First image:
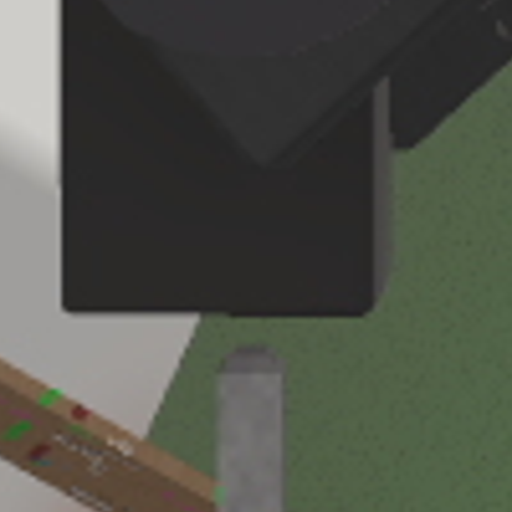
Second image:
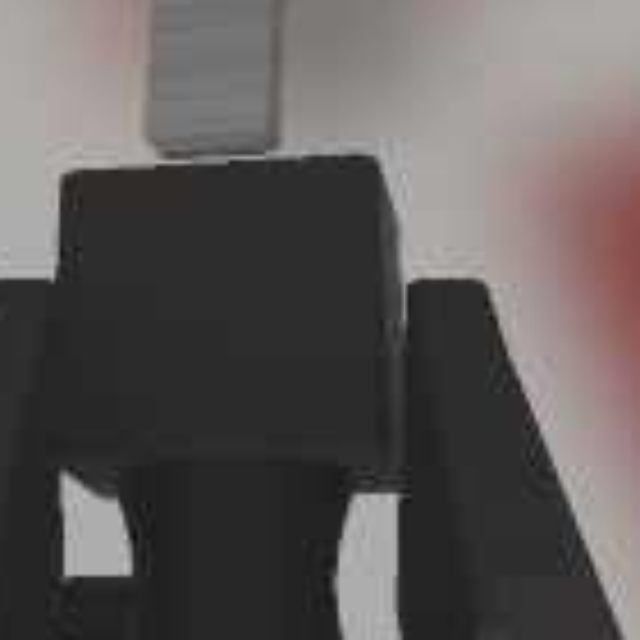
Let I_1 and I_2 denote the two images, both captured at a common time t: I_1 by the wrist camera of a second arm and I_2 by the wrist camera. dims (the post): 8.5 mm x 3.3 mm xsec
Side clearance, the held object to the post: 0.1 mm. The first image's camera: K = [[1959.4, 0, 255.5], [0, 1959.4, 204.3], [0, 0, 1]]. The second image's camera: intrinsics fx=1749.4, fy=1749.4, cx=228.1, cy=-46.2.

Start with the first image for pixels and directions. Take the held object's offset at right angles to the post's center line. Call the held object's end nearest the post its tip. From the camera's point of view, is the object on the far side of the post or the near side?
The near side
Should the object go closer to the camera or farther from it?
Farther
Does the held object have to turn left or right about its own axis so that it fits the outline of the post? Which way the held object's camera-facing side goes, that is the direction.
right
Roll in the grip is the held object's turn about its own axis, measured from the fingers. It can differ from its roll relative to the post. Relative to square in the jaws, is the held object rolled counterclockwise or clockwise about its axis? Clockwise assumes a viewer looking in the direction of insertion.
counterclockwise
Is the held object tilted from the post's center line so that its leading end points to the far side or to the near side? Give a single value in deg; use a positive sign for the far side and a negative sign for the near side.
2
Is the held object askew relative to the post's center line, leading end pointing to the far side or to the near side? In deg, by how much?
2° to the far side
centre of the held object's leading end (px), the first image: (239,294)
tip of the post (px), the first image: (250,350)
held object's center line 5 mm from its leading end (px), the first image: (238,197)
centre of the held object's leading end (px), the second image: (235,198)
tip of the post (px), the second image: (210,153)
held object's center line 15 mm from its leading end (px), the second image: (235,432)
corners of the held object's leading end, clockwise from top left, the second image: (56,169), (376,150), (400,225), (113,240)
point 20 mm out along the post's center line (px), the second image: (194,463)
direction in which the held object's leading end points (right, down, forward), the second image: [0.01, -0.89, 0.45]
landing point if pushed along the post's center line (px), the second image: (237,154)
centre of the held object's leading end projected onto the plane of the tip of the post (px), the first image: (239,353)
